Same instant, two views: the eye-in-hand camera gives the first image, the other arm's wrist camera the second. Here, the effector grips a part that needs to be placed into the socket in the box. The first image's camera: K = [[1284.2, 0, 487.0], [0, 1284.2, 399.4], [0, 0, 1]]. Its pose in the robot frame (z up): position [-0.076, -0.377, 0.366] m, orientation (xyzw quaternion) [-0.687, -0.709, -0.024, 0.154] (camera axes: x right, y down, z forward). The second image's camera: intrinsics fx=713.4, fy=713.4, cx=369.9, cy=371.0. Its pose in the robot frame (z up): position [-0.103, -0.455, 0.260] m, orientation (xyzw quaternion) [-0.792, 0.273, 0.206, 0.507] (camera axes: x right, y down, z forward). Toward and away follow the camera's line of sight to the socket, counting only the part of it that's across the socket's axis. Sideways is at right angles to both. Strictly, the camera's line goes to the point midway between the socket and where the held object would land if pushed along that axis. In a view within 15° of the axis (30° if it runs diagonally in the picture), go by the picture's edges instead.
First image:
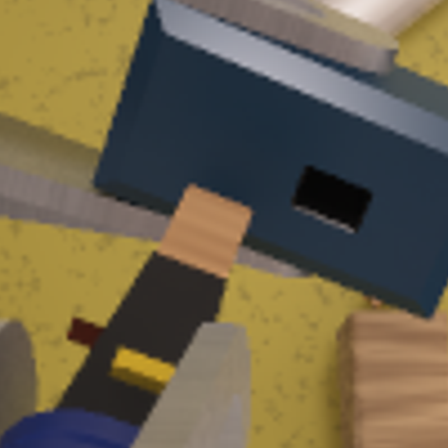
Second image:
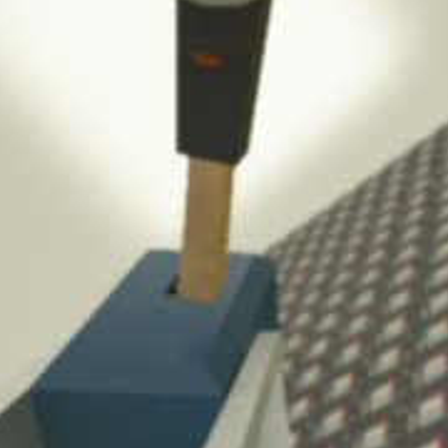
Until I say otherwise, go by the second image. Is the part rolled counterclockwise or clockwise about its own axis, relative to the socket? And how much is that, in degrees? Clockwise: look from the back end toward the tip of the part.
0°
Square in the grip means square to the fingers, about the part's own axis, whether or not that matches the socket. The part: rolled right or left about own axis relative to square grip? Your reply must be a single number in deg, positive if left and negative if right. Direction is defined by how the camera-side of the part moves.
22
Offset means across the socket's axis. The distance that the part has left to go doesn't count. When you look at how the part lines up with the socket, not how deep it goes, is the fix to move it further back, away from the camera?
Yes
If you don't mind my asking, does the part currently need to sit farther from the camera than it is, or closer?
farther
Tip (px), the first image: (215, 212)
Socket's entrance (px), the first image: (331, 199)
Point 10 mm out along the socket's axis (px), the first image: (322, 231)
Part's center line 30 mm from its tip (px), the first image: (138, 391)
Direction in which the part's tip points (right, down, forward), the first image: [0.03, -0.58, 0.82]
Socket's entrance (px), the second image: (188, 284)
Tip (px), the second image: (201, 289)
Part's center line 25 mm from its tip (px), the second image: (221, 54)
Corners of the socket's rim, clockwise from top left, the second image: (179, 273), (210, 274), (197, 295), (164, 294)
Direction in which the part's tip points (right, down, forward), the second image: [-0.19, 0.85, 0.48]
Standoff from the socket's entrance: 3.7 mm
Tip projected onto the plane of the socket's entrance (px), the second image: (204, 319)
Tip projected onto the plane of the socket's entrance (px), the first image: (222, 201)
